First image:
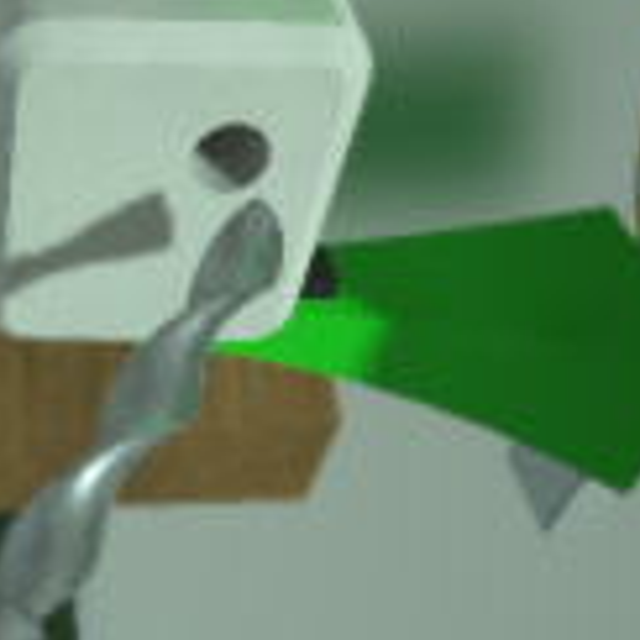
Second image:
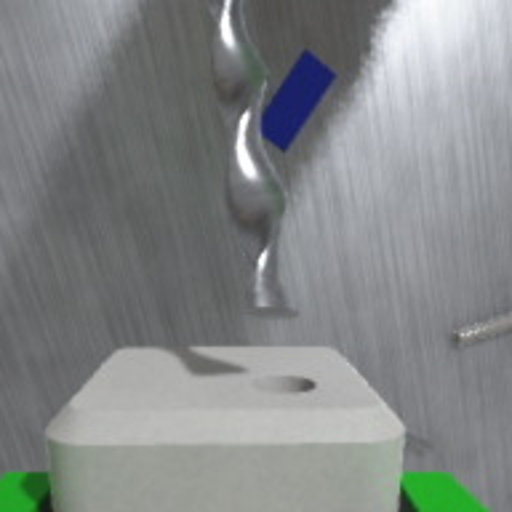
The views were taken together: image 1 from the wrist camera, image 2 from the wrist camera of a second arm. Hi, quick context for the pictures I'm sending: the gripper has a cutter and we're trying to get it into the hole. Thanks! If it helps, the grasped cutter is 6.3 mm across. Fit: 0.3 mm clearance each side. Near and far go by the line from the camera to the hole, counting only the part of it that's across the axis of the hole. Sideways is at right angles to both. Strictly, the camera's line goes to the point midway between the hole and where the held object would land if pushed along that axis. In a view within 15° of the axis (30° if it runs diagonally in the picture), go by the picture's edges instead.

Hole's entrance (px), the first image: [230, 159]
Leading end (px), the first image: [265, 229]
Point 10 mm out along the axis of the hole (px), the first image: [249, 230]
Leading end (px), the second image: [272, 313]
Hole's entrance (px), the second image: [283, 384]
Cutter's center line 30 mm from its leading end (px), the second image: [238, 66]
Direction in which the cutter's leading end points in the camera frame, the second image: [0.11, 0.96, -0.27]
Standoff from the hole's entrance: 0.0078 m
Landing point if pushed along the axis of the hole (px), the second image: [270, 389]
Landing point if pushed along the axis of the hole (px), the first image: [249, 174]
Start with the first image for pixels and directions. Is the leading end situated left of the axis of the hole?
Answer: No
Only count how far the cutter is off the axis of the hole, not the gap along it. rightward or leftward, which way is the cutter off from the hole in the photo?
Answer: rightward
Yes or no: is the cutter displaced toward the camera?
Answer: No
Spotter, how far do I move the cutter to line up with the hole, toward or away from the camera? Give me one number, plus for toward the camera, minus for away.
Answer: +2.2 mm
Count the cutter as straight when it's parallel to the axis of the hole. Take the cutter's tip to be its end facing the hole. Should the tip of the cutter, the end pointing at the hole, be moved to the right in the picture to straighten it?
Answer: No
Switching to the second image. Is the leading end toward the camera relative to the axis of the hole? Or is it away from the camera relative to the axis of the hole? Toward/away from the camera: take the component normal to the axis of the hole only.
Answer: Toward
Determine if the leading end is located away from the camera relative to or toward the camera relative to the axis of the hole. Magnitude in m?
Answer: Toward, 0.0021 m
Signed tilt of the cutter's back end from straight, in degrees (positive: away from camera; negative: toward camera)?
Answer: +31°
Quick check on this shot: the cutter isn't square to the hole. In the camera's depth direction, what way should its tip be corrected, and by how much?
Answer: Away from the camera, 31°
